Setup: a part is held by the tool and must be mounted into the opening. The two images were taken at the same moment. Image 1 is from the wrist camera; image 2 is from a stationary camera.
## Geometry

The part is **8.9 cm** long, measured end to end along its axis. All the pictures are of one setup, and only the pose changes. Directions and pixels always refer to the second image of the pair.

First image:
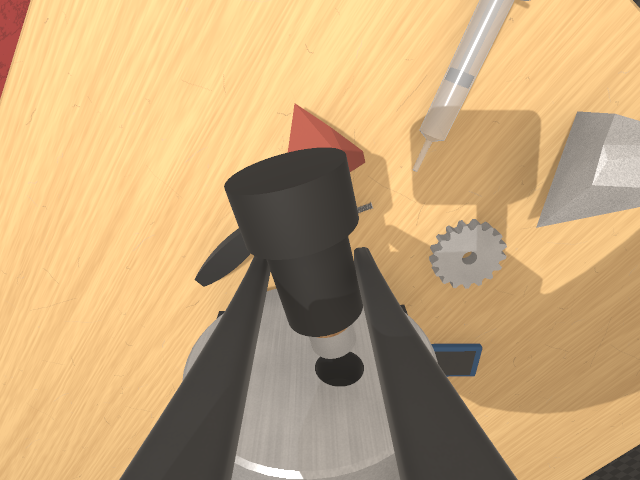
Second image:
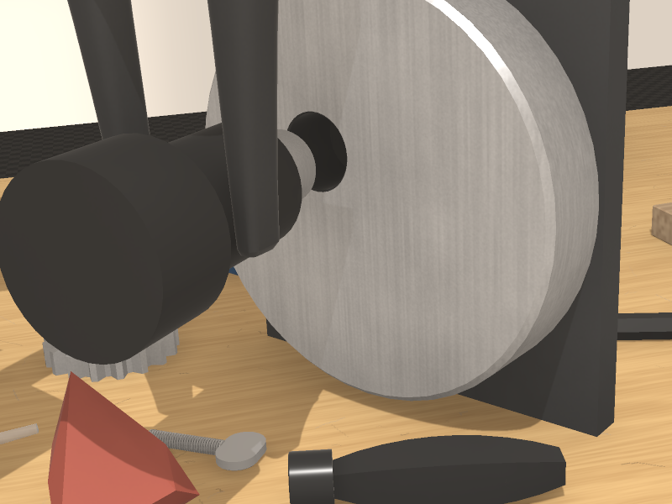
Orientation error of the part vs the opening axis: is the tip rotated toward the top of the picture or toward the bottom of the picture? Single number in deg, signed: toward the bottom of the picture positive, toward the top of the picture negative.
-4

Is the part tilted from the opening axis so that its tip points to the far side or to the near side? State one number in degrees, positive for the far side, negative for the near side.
11

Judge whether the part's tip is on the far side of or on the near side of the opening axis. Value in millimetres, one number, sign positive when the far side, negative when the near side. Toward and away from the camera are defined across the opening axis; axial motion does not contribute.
-2.2

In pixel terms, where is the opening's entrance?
(315, 152)

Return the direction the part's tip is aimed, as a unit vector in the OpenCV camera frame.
[0.47, -0.31, 0.82]

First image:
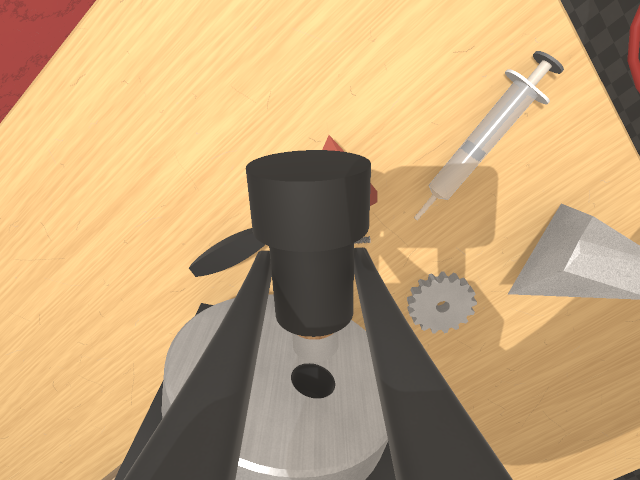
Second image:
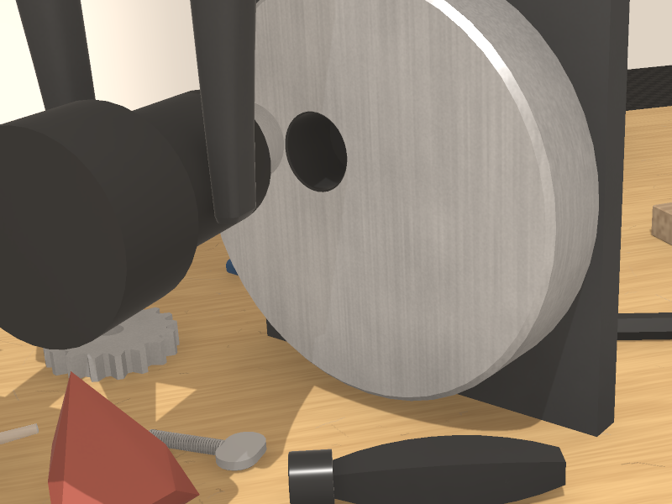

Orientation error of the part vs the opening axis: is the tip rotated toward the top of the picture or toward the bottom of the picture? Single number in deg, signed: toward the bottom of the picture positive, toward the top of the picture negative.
-5

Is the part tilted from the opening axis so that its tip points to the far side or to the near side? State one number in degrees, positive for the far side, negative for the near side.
14

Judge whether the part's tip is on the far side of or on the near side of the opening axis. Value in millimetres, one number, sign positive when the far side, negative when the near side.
-9.0

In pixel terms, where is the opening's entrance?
(315, 152)

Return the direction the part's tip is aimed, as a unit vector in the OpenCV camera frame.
[0.43, -0.32, 0.84]

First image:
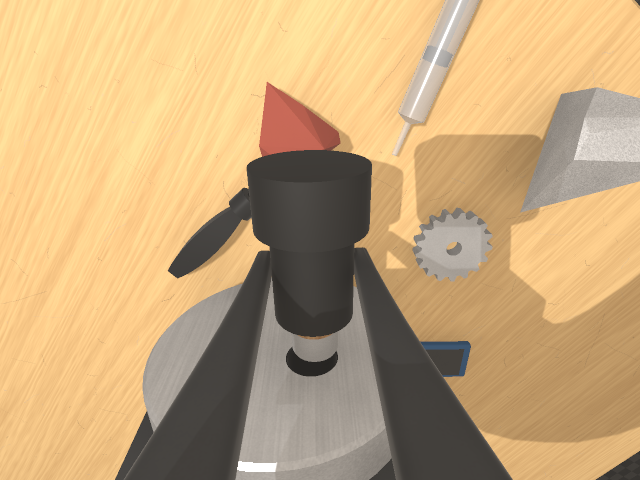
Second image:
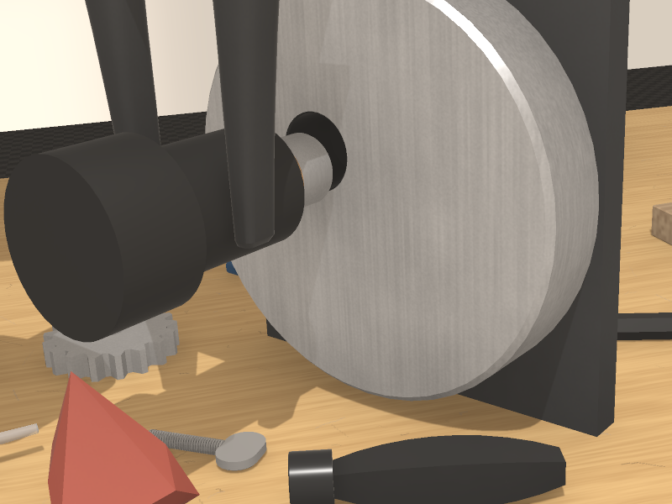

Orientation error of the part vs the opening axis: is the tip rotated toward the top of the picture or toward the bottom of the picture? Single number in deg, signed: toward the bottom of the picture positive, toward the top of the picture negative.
0

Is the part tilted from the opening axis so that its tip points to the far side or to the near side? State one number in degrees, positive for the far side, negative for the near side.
0

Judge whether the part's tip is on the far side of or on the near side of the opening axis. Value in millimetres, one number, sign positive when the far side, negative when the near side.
3.1

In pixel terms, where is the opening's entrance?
(315, 152)

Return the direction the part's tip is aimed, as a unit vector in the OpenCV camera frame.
[0.65, -0.28, 0.71]

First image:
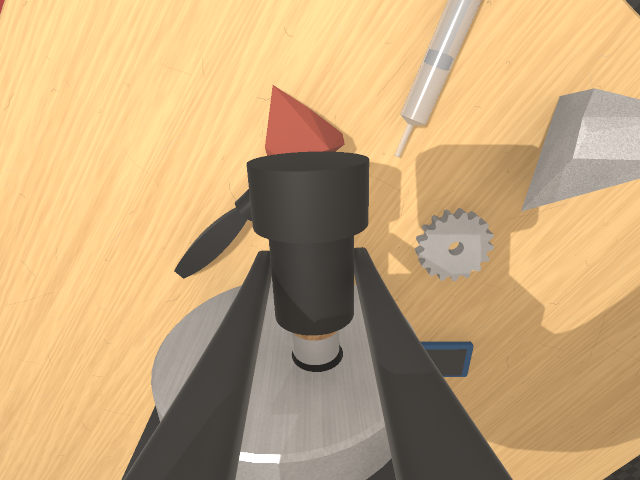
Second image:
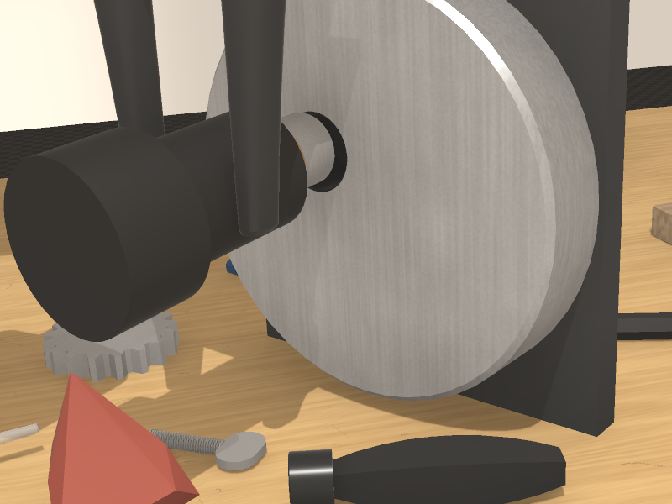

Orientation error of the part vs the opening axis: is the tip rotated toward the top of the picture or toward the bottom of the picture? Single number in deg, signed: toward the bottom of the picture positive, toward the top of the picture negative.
-4

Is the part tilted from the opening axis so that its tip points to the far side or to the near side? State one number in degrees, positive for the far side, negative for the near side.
-1

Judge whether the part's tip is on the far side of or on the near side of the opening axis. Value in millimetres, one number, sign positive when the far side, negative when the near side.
-1.3

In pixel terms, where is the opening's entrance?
(315, 152)

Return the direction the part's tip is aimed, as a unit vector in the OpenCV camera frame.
[0.64, -0.35, 0.69]

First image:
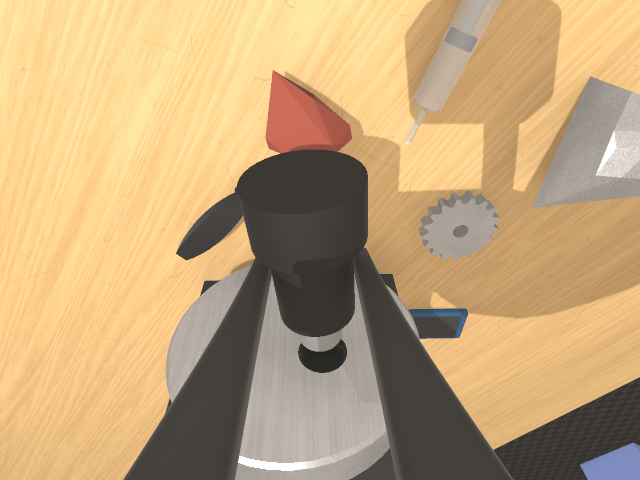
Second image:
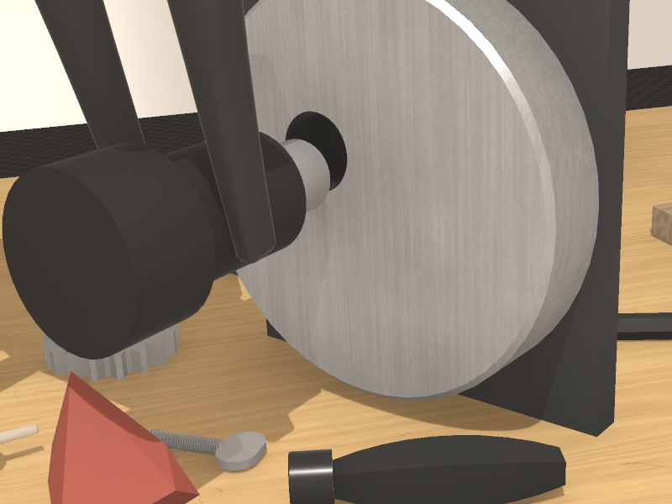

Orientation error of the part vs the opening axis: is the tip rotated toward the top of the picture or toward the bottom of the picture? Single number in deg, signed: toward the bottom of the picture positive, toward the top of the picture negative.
-1

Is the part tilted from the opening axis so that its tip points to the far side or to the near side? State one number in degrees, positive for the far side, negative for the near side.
3

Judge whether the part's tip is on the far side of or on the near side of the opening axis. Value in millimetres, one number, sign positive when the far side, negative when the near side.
1.2

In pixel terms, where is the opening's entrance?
(315, 152)

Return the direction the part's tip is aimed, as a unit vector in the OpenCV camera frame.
[0.60, -0.29, 0.74]
